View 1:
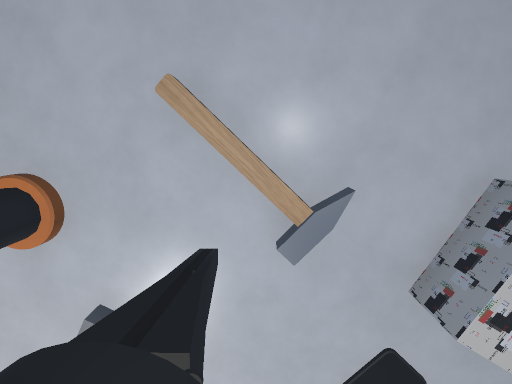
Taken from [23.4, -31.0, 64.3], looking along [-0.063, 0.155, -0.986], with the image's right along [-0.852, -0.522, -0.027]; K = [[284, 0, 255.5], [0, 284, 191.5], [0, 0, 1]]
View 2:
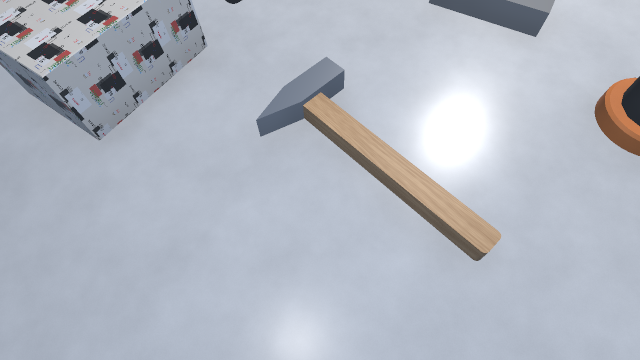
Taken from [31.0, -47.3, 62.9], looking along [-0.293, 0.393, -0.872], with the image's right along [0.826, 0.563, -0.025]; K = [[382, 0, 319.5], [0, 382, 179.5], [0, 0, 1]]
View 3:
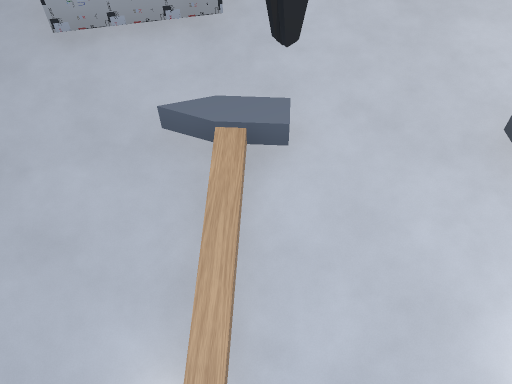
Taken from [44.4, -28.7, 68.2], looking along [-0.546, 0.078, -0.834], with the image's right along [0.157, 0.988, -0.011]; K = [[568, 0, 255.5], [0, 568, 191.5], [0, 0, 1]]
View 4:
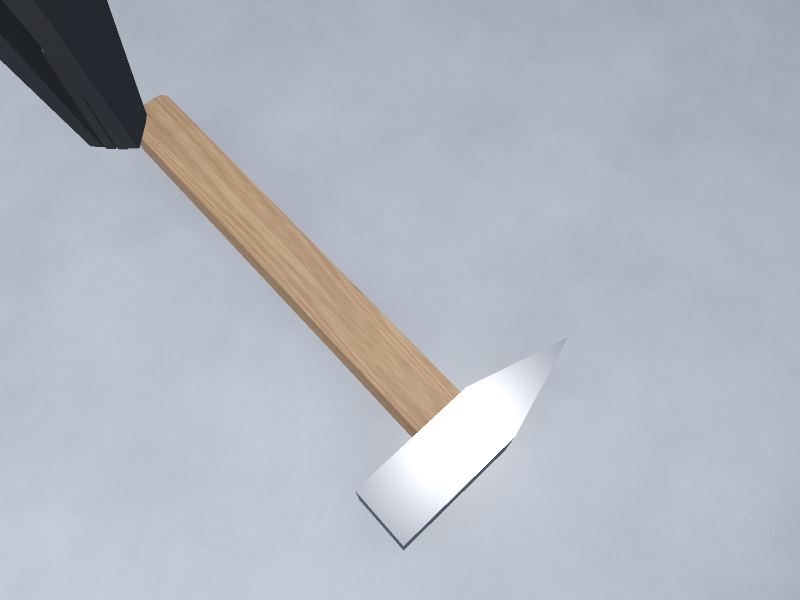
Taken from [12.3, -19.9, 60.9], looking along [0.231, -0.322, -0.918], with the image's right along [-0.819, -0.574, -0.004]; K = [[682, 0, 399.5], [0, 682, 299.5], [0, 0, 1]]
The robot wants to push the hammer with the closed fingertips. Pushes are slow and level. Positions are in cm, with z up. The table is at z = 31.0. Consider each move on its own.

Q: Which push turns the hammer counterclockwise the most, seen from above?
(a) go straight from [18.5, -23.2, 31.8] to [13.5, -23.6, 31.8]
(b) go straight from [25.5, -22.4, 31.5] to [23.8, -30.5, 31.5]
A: (a)

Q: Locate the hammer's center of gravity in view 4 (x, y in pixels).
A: [433, 422]

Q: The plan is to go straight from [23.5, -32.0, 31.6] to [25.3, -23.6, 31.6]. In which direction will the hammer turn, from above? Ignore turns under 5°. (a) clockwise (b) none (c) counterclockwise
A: c

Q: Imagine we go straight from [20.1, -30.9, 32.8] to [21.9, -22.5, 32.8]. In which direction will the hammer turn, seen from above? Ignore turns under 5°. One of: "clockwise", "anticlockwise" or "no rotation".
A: anticlockwise

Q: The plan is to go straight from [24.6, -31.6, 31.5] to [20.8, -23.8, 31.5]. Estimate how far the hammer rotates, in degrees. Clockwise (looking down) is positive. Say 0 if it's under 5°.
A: -40

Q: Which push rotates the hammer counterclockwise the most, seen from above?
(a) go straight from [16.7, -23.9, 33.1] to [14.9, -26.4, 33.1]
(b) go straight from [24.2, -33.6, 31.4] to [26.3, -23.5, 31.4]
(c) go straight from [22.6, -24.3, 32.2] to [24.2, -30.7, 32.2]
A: (b)

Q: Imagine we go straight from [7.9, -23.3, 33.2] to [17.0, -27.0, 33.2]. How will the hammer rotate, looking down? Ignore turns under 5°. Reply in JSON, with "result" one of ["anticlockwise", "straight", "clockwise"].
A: {"result": "straight"}

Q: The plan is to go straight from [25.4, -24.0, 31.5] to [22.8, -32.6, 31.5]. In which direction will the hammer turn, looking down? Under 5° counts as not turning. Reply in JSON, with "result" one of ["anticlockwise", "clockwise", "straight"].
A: {"result": "clockwise"}

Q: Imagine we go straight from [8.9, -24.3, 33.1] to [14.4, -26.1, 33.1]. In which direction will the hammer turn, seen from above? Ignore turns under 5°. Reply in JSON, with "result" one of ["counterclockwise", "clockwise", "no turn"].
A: {"result": "no turn"}
